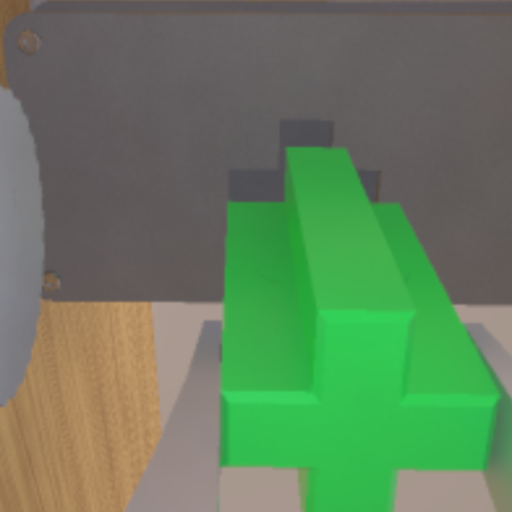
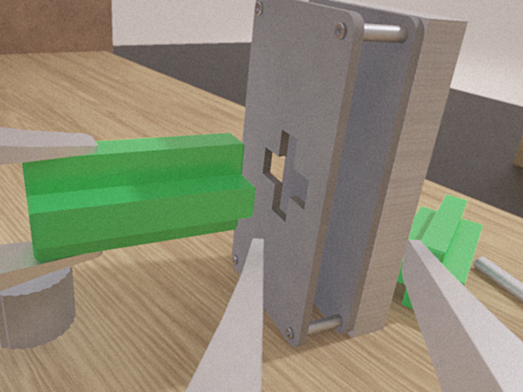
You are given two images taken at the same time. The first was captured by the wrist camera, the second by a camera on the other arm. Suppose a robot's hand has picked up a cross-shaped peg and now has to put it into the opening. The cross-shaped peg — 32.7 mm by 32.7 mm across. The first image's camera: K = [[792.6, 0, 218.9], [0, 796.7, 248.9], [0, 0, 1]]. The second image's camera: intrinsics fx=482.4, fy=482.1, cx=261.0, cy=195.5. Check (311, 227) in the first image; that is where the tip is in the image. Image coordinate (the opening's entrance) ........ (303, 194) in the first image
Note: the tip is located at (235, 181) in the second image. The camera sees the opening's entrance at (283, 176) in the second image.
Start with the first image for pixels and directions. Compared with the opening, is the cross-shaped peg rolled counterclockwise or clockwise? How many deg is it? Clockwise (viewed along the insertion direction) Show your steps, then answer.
Across its tip, its midline runs from (233, 226) to (389, 228)
Matched to the opening, that would run from (233, 226) to (389, 228)
So it's rolled about 0°
Answer: 0°

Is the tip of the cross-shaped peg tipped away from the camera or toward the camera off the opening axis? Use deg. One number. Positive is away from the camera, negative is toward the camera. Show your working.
If it were straight, the cross-shaped peg would be seen about 22° from end-on
It's seen about 22° from end-on
Its tail end leans 22 - 22 = 0°
Answer: 0
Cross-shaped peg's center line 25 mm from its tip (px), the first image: (323, 283)
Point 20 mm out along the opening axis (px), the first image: (311, 228)
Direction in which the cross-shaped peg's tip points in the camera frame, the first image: [0.02, -0.40, 0.92]
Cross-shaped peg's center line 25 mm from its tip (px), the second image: (166, 189)
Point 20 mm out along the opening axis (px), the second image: (234, 181)
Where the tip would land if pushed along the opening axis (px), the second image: (283, 176)
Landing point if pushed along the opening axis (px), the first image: (303, 194)
